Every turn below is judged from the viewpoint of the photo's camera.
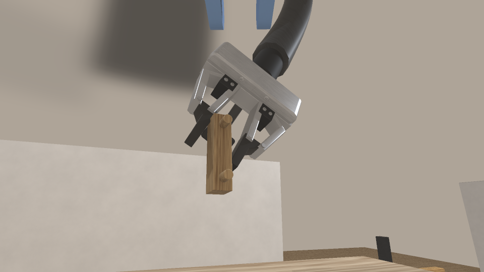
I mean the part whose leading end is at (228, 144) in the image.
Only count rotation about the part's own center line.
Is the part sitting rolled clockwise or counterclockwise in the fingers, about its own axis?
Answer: counterclockwise
